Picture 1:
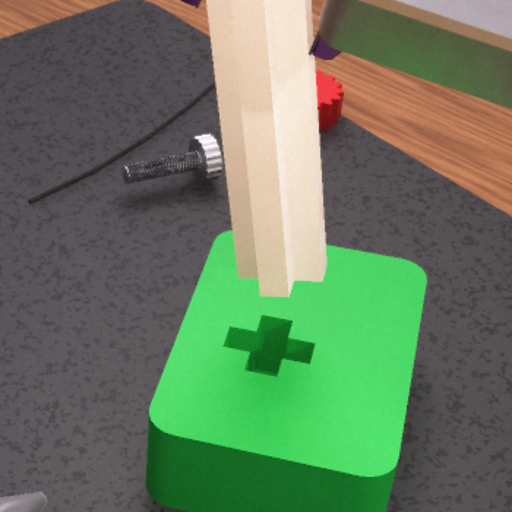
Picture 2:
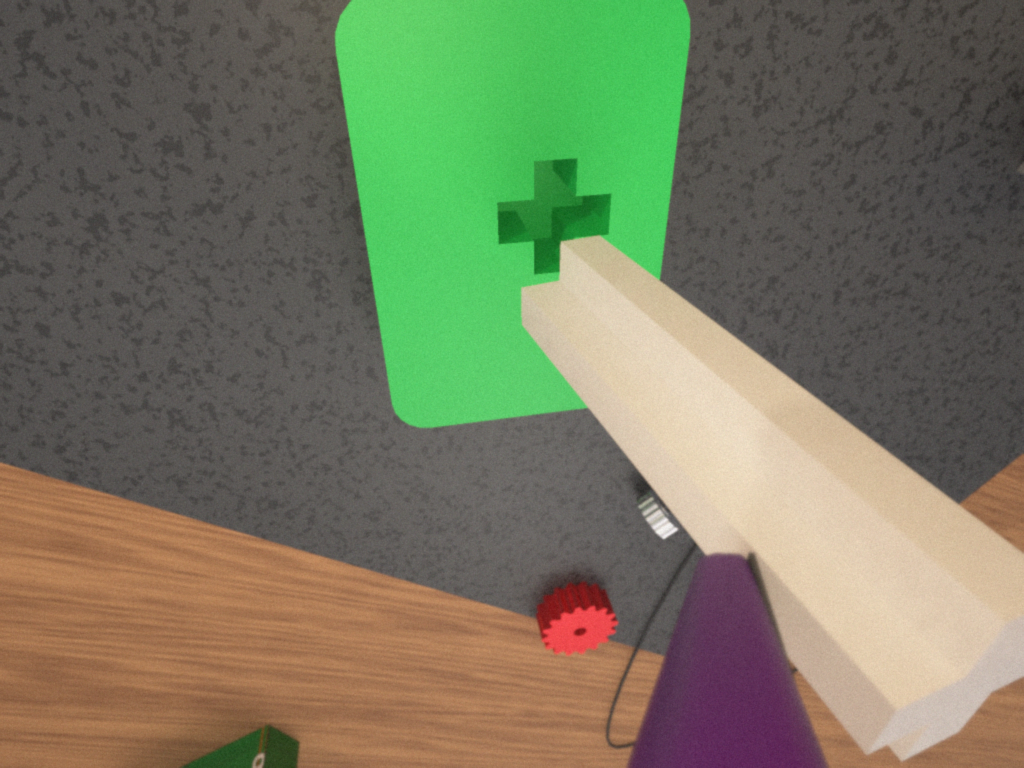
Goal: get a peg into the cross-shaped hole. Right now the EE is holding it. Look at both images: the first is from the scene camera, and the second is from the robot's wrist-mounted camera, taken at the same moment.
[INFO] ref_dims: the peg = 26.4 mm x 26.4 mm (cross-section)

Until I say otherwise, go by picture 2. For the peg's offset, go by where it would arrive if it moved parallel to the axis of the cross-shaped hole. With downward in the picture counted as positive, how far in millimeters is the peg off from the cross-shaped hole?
+9.8 mm
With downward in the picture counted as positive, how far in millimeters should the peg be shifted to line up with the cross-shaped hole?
-9.8 mm
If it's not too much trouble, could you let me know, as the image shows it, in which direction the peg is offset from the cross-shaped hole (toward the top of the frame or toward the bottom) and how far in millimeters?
Toward the bottom of the frame, 9.8 mm
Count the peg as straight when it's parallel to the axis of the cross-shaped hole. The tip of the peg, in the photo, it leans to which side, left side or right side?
left
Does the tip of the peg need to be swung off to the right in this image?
Yes.
